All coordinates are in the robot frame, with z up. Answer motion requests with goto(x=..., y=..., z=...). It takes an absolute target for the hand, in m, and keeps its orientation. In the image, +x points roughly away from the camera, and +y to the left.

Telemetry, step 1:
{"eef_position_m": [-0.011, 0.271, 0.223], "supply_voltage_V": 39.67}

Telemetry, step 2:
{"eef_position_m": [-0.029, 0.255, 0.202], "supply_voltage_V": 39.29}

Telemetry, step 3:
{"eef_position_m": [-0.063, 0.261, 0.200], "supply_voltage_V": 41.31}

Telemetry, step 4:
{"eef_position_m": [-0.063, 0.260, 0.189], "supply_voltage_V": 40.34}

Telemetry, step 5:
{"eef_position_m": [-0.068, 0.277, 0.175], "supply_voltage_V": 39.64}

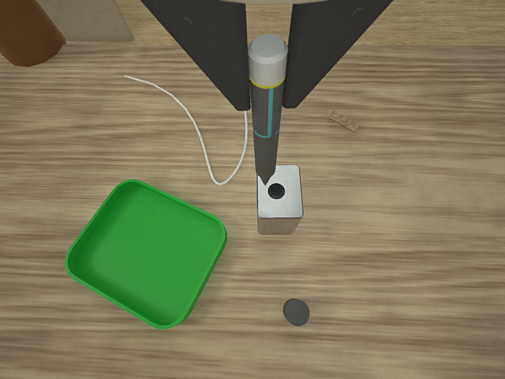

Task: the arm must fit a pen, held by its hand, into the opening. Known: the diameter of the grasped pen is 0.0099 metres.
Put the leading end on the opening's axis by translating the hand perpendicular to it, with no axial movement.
goto(x=-0.059, y=0.268, z=0.175)

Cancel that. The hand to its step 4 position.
goto(x=-0.063, y=0.260, z=0.189)
